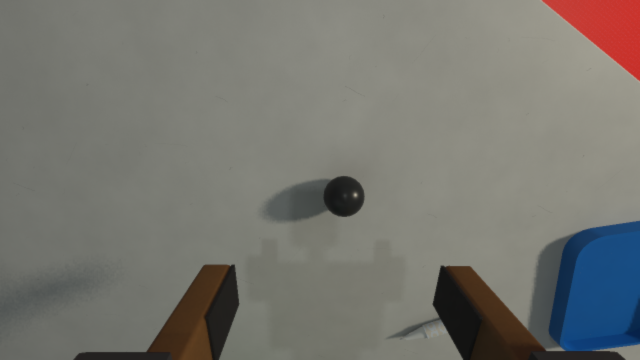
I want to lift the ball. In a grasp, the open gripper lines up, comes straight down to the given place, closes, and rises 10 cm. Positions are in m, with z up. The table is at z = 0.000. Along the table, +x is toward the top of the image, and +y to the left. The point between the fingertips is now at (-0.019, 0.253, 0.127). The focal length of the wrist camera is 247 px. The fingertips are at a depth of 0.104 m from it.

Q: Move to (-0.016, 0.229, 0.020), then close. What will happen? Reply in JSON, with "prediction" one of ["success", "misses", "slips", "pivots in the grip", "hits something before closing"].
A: {"prediction": "success"}

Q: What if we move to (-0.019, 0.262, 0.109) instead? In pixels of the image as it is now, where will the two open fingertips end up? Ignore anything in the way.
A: (232, 257) and (402, 258)
